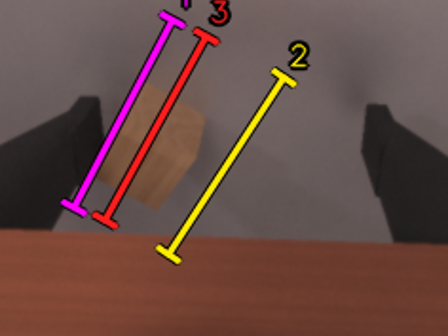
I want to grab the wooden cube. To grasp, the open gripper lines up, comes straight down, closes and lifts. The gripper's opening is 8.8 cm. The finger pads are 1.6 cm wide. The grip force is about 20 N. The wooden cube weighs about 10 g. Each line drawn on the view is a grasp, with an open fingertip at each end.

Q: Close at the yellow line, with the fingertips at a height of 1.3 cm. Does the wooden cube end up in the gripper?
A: No.
